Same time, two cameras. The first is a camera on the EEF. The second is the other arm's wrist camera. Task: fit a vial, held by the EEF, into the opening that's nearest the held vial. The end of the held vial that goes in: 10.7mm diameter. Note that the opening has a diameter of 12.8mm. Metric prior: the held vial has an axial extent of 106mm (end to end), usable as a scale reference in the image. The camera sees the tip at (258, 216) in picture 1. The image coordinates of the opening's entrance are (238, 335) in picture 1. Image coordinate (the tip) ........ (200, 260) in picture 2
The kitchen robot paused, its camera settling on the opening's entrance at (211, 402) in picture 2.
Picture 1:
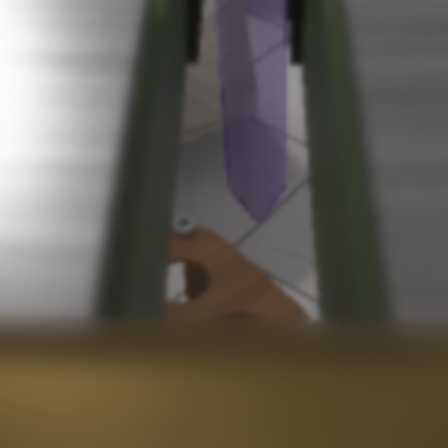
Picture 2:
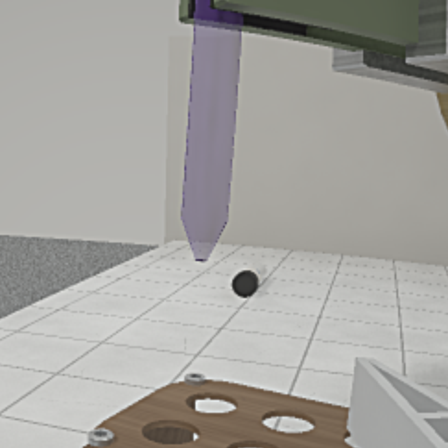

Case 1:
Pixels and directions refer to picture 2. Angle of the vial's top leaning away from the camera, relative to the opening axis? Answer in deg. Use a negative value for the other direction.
-1

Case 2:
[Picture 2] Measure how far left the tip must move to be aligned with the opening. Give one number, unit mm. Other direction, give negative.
-4

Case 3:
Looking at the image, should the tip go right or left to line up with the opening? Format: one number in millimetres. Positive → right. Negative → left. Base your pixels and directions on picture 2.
4

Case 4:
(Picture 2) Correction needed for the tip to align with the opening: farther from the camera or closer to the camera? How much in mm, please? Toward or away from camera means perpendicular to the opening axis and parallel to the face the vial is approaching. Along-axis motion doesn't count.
2 mm closer

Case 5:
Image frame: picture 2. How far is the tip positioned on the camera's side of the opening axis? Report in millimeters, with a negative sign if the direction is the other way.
-2

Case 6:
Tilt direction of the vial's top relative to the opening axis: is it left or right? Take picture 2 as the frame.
Right

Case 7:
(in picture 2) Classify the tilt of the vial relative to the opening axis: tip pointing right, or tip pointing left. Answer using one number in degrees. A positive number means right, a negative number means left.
-3
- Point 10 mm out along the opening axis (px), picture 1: (238, 307)
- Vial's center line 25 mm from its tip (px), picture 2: (209, 152)
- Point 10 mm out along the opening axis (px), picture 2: (213, 363)
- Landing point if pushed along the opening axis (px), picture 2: (194, 397)
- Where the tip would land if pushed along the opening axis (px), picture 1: (257, 325)
